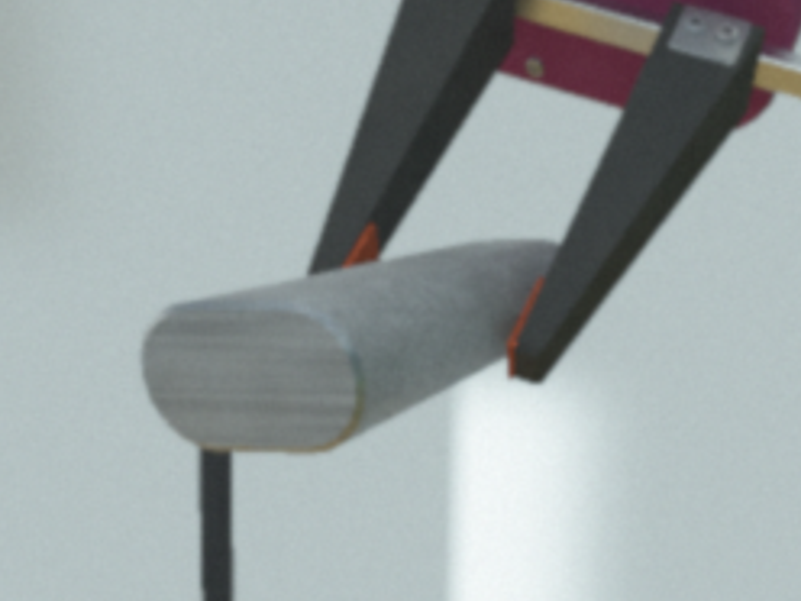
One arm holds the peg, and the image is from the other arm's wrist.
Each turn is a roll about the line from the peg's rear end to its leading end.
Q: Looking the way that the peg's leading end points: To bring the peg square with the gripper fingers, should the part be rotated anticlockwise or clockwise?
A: Anticlockwise
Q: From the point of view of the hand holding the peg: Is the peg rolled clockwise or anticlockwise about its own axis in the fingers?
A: Clockwise
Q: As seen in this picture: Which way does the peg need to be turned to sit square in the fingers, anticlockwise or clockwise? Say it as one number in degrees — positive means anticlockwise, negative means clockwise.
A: -16
